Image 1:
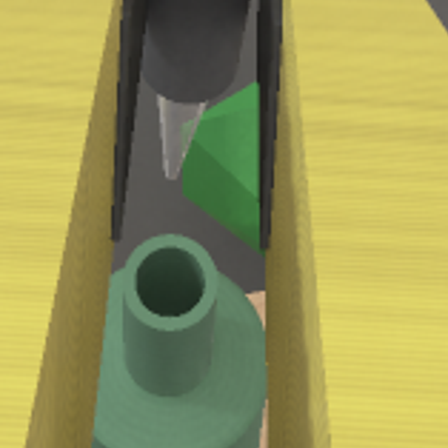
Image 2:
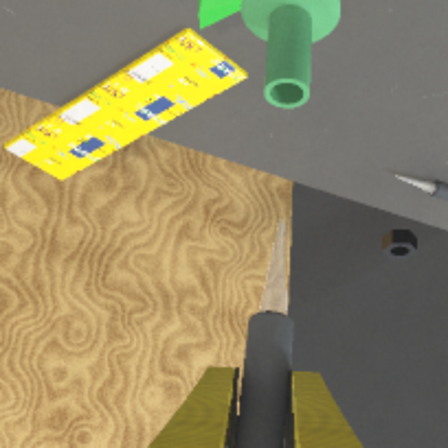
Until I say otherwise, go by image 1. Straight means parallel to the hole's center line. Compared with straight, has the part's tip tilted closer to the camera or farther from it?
Closer to the camera.
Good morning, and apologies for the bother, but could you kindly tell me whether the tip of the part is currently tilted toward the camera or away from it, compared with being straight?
Toward
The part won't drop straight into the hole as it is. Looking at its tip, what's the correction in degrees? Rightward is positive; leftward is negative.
+3°
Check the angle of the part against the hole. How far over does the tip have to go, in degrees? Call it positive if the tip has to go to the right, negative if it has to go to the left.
+3°
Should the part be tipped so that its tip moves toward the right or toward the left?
Its tip should move toward the right.
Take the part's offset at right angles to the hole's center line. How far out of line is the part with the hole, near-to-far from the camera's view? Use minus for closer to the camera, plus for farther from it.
-2.7 mm
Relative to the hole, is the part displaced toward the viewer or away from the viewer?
Toward the viewer
